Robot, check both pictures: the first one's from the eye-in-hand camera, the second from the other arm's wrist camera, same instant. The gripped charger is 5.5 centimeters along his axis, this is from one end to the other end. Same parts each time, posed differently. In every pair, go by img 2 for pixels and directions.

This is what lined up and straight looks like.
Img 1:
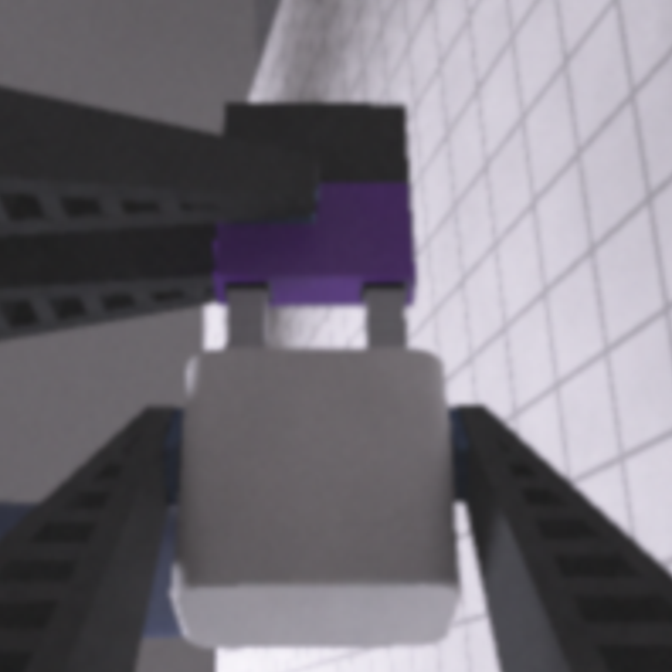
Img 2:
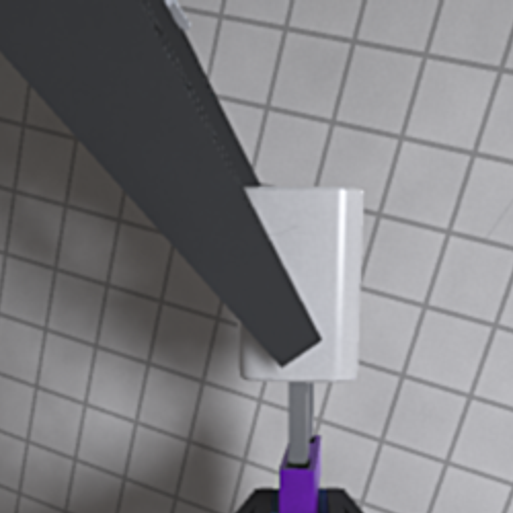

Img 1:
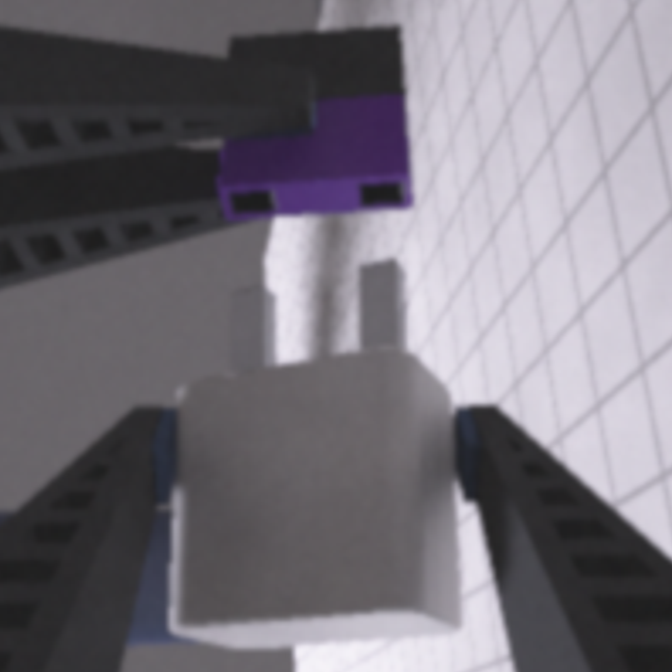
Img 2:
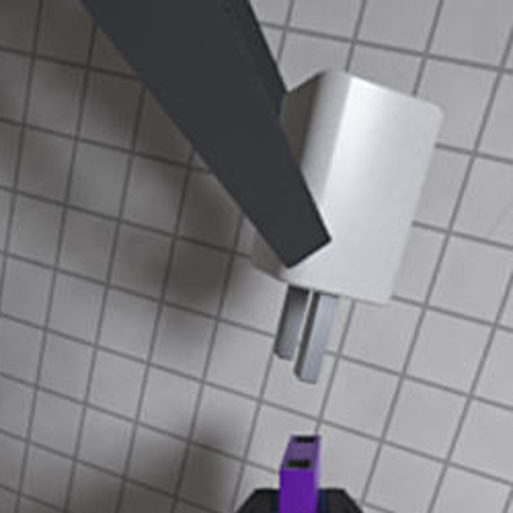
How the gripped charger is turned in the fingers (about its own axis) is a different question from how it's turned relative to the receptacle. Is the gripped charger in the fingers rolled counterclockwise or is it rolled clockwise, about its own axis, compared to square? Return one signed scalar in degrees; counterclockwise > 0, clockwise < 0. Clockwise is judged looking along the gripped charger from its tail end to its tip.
+24

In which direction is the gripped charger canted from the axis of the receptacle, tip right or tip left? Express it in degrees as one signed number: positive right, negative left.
-14

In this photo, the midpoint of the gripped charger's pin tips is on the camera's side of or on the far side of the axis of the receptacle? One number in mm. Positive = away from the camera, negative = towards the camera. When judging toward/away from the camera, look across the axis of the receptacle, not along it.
0
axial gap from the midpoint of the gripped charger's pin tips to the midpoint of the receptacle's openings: 20 mm

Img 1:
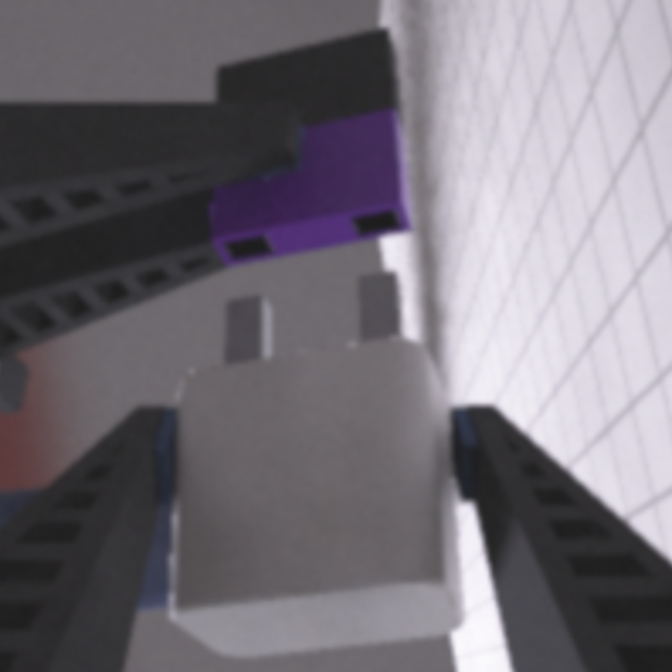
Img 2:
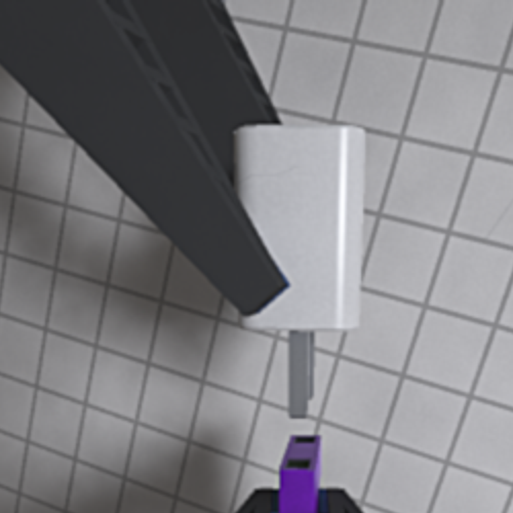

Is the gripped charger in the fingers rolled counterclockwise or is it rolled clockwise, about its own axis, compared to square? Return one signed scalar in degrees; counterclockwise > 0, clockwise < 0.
+16

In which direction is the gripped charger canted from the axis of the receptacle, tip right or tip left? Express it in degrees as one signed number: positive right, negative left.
0

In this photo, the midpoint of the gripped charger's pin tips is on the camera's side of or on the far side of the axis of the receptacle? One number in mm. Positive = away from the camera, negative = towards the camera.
0
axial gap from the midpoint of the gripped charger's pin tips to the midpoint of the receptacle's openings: 11 mm
